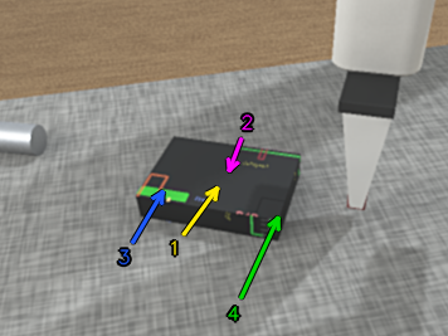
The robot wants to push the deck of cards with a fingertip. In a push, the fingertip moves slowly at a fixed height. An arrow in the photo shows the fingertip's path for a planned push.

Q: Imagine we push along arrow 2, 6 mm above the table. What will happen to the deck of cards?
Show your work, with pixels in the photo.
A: The push goes from (241, 139) to (229, 170).
In the photo, it goes mostly down.
The center of mass is at (222, 184).
The push's line passes through the center of mass.
Pushing down, through the center of mass, slides it with almost no turn.
Answer: It slides along with almost no turn.
